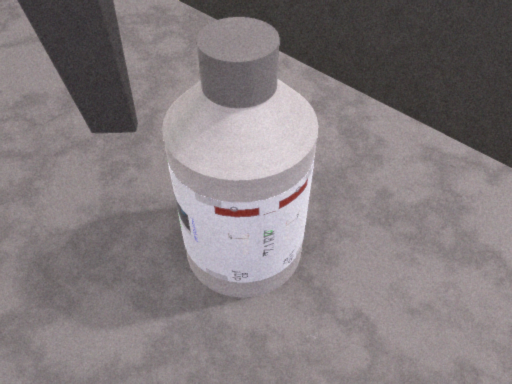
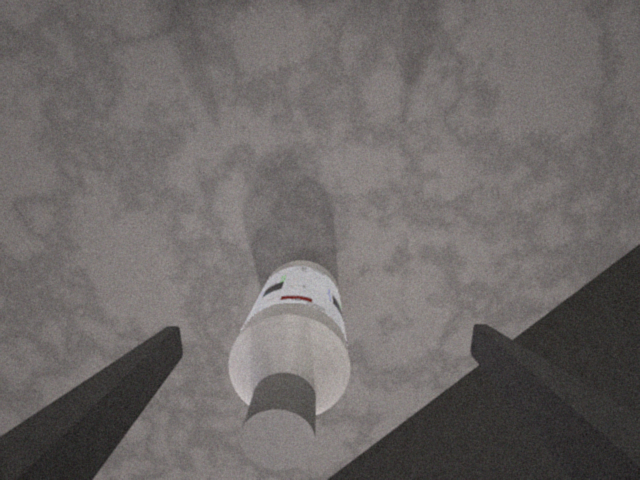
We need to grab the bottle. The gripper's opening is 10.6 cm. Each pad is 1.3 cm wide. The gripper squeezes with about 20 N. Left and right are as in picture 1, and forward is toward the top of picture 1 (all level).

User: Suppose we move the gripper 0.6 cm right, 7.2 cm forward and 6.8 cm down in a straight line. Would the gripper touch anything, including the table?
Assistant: Yes
